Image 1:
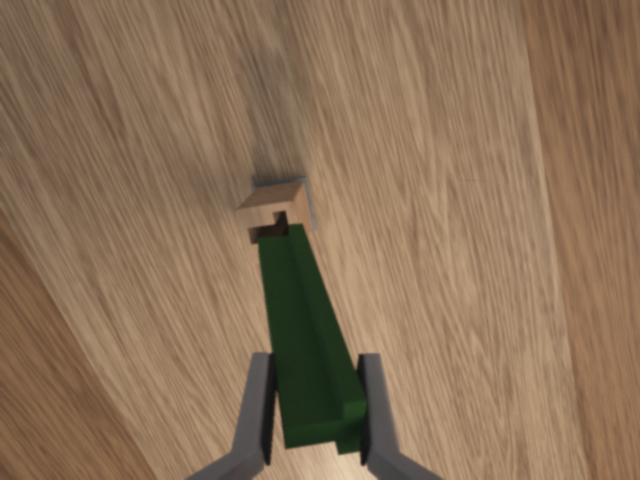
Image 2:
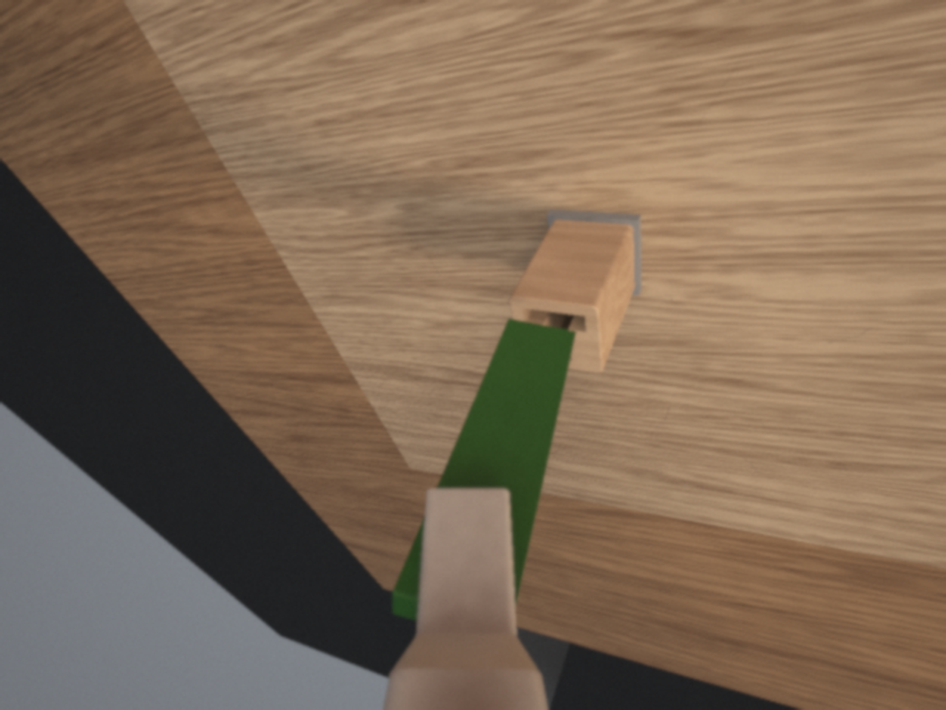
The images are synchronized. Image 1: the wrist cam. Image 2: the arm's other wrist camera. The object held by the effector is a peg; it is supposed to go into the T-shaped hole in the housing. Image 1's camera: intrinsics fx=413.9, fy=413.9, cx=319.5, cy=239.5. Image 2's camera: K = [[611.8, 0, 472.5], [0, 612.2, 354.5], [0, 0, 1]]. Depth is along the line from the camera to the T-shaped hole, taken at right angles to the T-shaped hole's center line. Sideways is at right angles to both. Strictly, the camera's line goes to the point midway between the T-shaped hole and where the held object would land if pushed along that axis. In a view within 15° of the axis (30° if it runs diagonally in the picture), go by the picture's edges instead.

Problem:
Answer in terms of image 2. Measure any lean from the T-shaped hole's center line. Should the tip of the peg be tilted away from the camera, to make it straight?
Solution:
No
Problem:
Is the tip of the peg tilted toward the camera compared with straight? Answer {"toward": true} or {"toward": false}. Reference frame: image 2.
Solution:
{"toward": false}
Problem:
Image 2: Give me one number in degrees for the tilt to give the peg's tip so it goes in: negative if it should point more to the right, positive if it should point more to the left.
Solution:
-5°
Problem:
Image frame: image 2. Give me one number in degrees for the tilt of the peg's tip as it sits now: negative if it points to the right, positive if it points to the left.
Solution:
+5°
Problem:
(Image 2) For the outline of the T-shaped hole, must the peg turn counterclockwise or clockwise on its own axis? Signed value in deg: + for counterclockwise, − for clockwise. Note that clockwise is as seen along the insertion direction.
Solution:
12
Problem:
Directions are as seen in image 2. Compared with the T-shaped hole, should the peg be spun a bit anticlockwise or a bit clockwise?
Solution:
anticlockwise
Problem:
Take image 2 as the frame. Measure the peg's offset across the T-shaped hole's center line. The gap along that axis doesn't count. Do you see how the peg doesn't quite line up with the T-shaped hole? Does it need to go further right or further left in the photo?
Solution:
It needs to go further right.
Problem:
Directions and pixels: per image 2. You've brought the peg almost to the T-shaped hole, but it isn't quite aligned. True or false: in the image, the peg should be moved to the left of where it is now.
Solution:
False
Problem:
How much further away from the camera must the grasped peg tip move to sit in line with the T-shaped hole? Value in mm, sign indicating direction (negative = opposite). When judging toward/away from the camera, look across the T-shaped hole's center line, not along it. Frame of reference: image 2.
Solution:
7
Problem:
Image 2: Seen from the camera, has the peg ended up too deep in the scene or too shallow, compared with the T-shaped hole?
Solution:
Too shallow
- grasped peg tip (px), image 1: (280, 243)
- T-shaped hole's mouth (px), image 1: (269, 233)
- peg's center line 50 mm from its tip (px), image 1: (297, 317)
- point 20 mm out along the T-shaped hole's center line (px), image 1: (260, 248)
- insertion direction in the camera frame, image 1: [0.08, -0.34, 0.94]
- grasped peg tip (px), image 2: (537, 352)
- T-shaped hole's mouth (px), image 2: (556, 336)
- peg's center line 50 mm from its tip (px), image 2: (501, 467)
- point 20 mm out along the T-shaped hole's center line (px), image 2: (534, 381)
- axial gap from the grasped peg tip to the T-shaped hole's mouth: 16 mm
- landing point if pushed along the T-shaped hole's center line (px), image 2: (554, 317)
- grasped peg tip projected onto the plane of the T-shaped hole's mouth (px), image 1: (285, 232)
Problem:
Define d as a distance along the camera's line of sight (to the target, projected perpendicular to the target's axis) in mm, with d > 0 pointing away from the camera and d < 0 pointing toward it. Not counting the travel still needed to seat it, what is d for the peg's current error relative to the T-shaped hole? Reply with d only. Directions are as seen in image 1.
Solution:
-5
